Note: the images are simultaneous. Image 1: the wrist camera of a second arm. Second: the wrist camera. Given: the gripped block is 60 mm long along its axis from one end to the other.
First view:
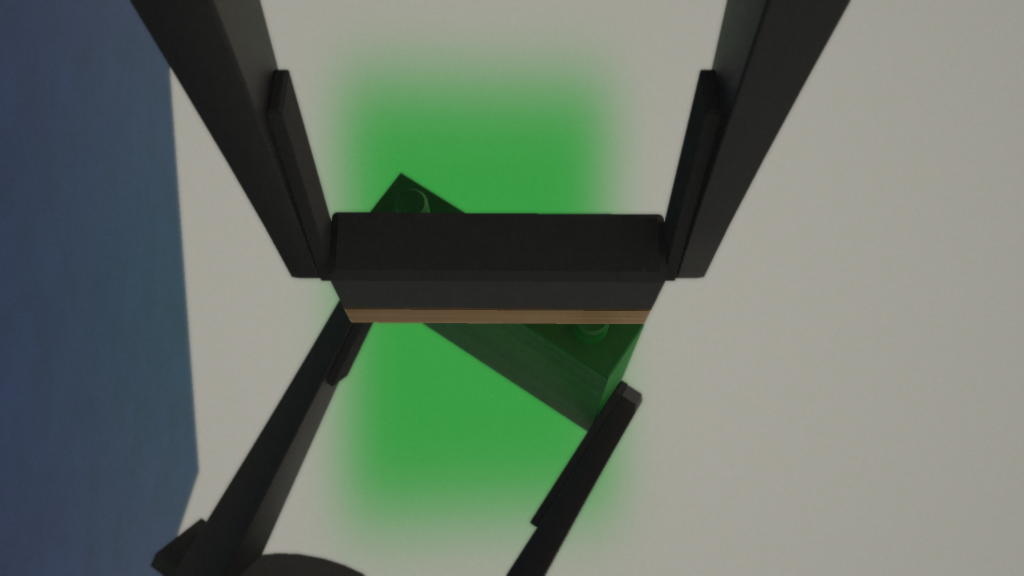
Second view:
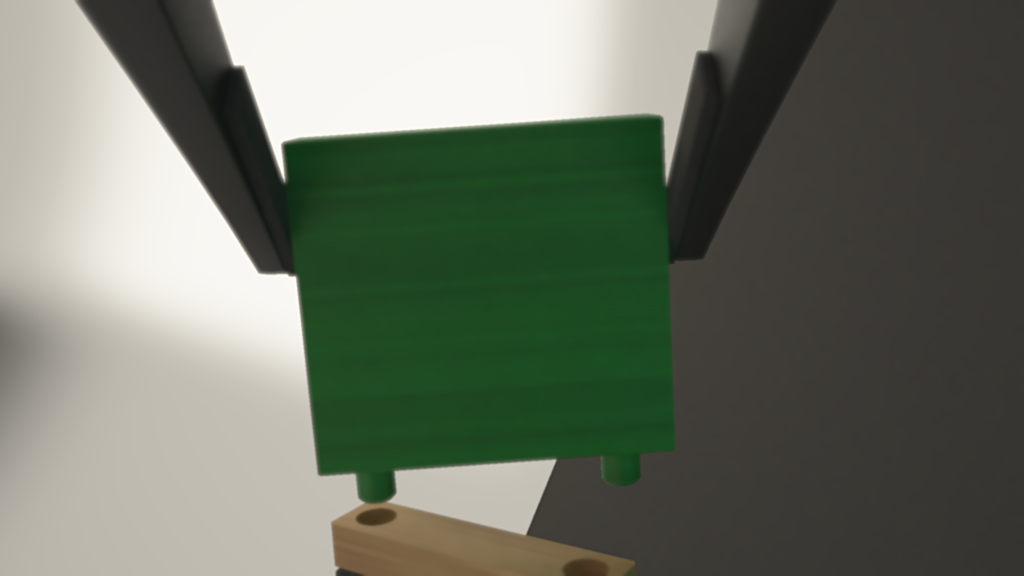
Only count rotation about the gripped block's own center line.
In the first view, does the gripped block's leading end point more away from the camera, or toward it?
toward
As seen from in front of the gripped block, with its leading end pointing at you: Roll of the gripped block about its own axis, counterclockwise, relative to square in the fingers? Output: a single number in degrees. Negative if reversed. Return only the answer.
0
